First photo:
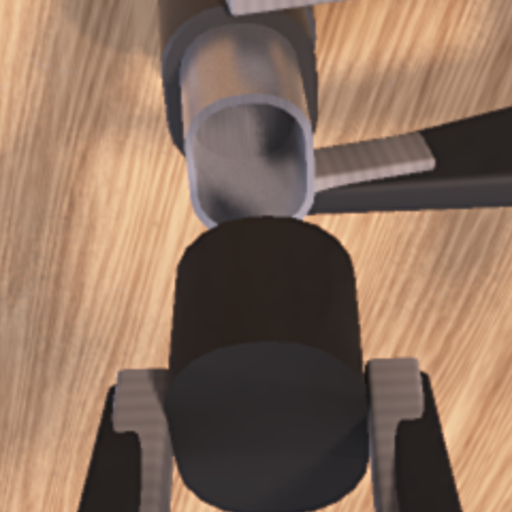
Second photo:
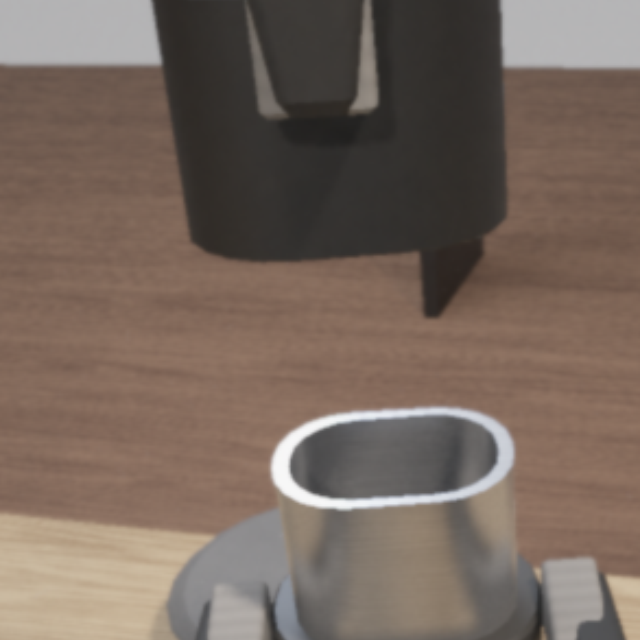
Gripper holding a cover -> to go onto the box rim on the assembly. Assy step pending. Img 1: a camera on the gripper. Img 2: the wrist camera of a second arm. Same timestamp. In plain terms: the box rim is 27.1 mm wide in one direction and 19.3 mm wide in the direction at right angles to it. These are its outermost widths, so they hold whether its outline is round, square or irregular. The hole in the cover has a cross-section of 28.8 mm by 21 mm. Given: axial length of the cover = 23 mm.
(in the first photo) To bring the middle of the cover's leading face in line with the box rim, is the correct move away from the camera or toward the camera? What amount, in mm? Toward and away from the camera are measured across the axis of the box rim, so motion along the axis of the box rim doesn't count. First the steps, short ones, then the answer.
The first photo: leading end at [269, 306], box rim at [251, 169]
The second photo: leading end at [349, 219], box rim at [393, 455]
Let g be the gap along the axis, d the offset away from the first photo's camera, and s the offset to the right in the first photo
s ≈ 0.0 mm
In the first photo it looks 18.6 mm out along the axis: 0.59 g + 0.81 d = 18.6
In the second photo it looks 23.9 mm out along the axis: 0.84 g - 0.54 s = 23.9
Solving: g = 28.5 mm, d = 2.2 mm
Answer: Toward, 2.2 mm
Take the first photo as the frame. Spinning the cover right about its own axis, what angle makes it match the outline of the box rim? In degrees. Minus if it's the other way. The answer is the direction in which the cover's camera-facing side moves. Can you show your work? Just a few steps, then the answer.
Across its leading end, its midline runs from [181, 312] to [356, 300]
Matched to the box rim, that would run from [180, 309] to [356, 302]
So it's rolled about 2° left
Answer: 2
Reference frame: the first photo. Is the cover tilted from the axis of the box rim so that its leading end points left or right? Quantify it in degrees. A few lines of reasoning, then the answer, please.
Leading end at [269, 306]
20 mm back along its center line: [269, 416]
If it were straight, that would be at [283, 415]
The difference has a component of 13.6 px left
At about 8.16 px/mm, that's 13.6 / 8.16 = 1.7 mm
Its tail end leans asin(1.7 / 20) = 5° that way, so its leading end points right
Answer: Right, 5°
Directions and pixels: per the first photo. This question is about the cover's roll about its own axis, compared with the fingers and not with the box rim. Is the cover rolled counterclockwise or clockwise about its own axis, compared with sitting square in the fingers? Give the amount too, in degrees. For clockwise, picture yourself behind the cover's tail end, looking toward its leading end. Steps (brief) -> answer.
Across its leading end, its midline runs from [181, 312] to [356, 300]
Square in the fingers, that would run from [180, 309] to [356, 302]
So it's rolled about 2° counterclockwise
Answer: Counterclockwise, 2°
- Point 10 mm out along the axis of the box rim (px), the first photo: [256, 210]
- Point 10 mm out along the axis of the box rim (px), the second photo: [386, 378]
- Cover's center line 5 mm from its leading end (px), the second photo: [345, 169]
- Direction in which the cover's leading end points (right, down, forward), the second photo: [0.05, 0.87, 0.49]
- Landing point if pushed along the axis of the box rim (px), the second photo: [374, 457]
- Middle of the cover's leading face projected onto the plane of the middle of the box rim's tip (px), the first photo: [252, 181]
